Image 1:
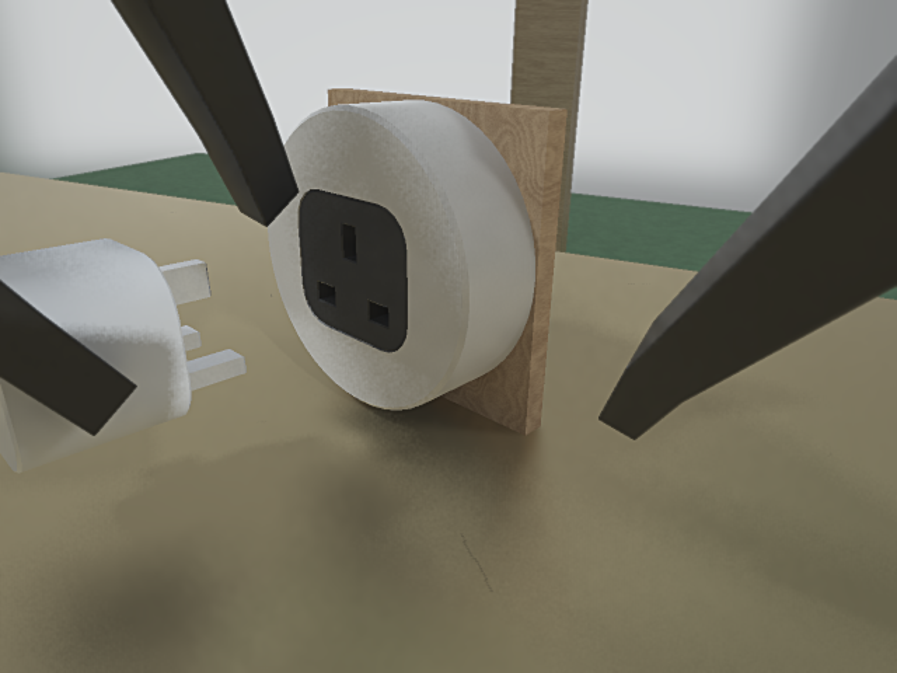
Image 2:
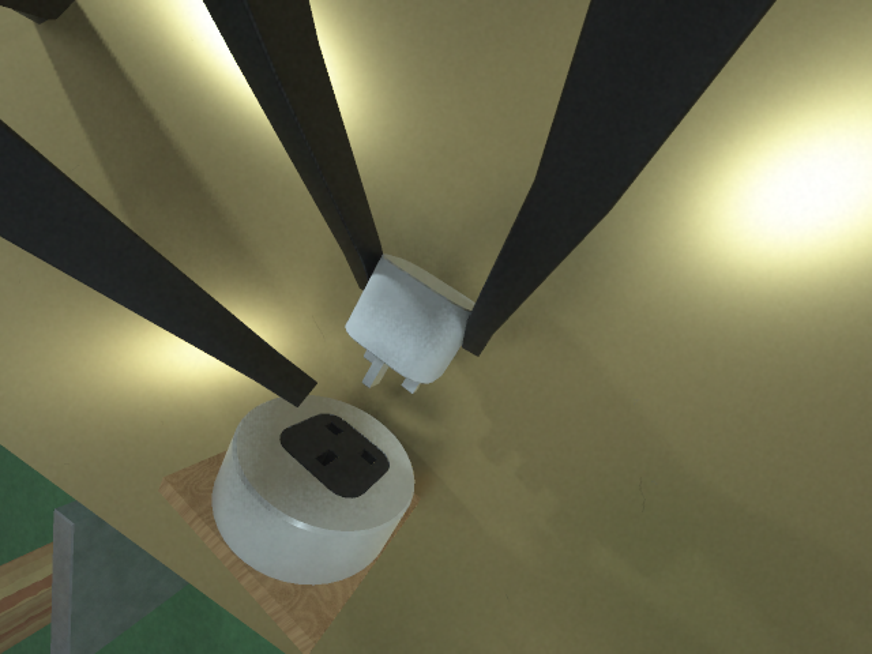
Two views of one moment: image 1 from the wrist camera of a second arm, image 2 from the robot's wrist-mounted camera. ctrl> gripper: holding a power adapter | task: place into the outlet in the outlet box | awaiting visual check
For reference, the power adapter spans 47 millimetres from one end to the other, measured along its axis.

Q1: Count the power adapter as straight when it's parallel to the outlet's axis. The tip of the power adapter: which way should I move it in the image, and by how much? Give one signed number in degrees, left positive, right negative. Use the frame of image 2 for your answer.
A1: -2°
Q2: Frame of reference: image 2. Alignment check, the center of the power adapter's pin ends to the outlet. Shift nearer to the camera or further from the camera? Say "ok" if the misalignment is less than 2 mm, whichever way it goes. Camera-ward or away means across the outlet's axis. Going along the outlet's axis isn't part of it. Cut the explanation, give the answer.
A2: ok
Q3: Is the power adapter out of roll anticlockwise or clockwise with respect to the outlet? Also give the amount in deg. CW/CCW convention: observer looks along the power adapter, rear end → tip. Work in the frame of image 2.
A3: anticlockwise, 3°
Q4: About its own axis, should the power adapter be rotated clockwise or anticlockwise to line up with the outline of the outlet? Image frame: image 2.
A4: clockwise
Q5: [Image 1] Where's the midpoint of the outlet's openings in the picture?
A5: (349, 270)
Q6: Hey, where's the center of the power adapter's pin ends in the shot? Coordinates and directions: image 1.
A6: (210, 309)
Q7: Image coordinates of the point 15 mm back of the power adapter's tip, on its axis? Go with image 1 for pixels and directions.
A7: (145, 325)
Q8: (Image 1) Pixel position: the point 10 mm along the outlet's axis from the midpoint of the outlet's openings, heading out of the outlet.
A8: (319, 278)
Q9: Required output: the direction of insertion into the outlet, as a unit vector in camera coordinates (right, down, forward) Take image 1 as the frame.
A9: [0.69, -0.29, 0.67]
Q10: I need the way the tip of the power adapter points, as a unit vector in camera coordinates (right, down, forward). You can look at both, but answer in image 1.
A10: [0.72, -0.27, 0.64]
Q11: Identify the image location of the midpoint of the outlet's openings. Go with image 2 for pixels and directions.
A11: (338, 450)
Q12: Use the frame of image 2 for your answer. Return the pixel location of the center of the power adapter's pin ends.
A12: (379, 379)
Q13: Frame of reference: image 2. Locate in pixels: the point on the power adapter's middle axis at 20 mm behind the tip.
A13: (401, 340)
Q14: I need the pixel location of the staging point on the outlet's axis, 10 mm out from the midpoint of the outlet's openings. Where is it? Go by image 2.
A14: (347, 432)
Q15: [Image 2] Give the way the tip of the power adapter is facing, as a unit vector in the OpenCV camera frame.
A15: [-0.50, 0.82, 0.26]
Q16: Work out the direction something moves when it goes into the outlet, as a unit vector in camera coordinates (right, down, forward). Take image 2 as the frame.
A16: [-0.47, 0.85, 0.25]
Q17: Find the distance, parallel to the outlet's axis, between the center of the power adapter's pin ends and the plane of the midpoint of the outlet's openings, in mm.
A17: 39.8 mm
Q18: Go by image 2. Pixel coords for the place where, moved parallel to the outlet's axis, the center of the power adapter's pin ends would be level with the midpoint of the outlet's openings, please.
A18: (341, 451)
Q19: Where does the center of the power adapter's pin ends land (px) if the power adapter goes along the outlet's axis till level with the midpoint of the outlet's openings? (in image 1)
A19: (346, 271)
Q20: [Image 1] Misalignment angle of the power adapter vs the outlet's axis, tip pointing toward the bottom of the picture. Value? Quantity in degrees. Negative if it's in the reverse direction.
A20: 1
